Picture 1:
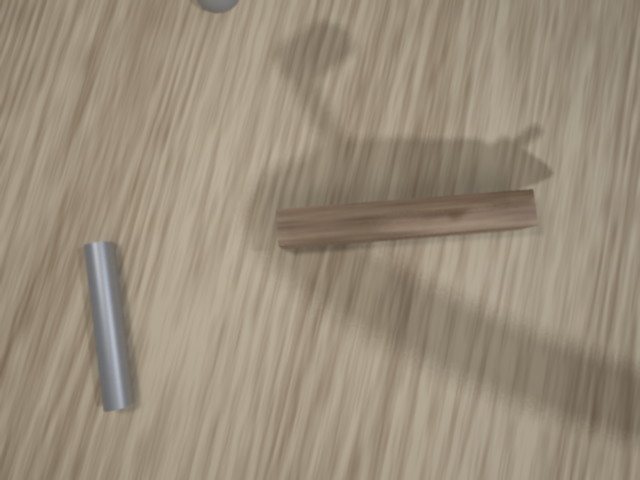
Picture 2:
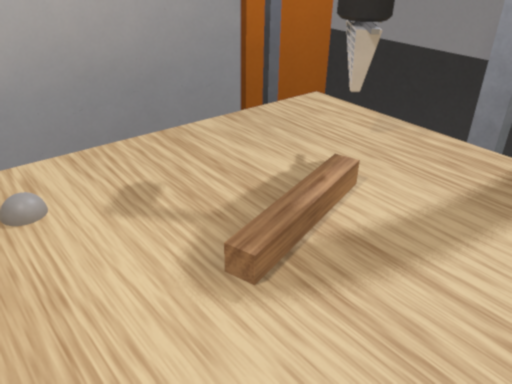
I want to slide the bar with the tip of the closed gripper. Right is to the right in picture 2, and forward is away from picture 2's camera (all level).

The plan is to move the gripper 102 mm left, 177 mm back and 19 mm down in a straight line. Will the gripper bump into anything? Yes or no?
No
